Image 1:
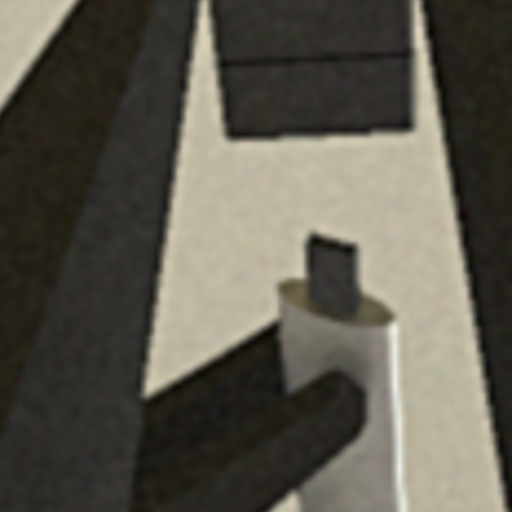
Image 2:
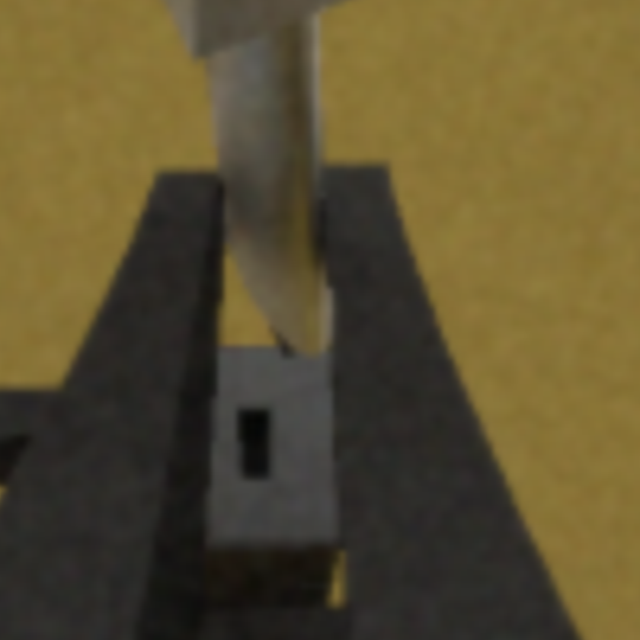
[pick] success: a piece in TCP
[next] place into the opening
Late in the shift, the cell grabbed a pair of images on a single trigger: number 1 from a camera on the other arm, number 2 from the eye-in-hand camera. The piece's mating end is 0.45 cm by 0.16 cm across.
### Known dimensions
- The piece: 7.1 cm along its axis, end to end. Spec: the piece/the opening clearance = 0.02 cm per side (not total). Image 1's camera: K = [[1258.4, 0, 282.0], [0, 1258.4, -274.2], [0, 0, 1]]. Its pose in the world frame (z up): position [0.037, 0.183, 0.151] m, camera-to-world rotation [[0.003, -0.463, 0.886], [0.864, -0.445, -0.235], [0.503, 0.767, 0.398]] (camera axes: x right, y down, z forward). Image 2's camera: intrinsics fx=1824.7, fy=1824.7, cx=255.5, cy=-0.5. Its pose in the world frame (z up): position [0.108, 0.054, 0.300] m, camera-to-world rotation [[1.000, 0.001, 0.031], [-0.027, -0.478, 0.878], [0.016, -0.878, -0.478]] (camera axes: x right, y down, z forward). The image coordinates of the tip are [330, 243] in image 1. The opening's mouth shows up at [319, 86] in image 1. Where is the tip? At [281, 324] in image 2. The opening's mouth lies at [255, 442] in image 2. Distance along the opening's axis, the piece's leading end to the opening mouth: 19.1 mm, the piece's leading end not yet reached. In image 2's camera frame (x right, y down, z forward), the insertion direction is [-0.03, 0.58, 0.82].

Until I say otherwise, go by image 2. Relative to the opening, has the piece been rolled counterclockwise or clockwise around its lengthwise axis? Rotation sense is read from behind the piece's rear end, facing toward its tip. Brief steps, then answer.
Across its tip, its midline runs from [269, 329] to [292, 319]
Matched to the opening, that would run from [268, 324] to [294, 323]
So it's rolled about 23° counterclockwise
=> counterclockwise
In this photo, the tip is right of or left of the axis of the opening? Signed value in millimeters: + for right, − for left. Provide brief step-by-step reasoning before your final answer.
Tip at [281, 324], opening at [255, 442]
Gap along the axis ≈ 19.1 mm
Pushed straight in, it lands at [270, 443]
Its miss has a component of 15.8 px right
Scale that way ≈ 14.49 px/mm
Offset = 15.8 / 14.49 = 1.1 mm
=> +1.1
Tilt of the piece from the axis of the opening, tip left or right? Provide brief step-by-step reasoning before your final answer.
Tip at [281, 324]
30 mm back along its center line: [257, 50]
If it were straight, that would be at [305, 48]
The difference has a component of 47.1 px left
At about 21.26 px/mm, that's 47.1 / 21.26 = 2.2 mm
Its rear end leans asin(2.2 / 30) = 4° that way, so its tip points right
=> right
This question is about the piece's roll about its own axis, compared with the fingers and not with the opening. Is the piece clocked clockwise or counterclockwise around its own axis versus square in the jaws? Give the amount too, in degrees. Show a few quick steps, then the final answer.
Across its tip, its midline runs from [269, 329] to [292, 319]
Square in the fingers, that would run from [268, 324] to [294, 323]
So it's rolled about 23° counterclockwise
=> 23° counterclockwise
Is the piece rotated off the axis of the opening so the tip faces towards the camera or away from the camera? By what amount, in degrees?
1° away
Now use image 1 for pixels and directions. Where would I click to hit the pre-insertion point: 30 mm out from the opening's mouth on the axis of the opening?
[338, 338]
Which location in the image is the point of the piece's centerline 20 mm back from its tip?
[342, 406]
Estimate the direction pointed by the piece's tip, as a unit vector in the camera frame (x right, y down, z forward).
[-0.07, -0.92, -0.39]
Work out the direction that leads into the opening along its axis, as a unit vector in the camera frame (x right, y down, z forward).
[-0.07, -0.88, -0.46]
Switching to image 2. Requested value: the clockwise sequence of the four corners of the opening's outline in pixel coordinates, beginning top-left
[240, 409], [268, 408], [269, 476], [241, 476]
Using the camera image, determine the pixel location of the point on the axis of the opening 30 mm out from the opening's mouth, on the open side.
[269, 237]
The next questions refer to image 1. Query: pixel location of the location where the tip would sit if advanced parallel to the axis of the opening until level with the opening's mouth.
[317, 76]
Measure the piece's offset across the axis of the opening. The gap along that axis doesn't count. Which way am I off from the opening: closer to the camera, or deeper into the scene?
Deeper into the scene.
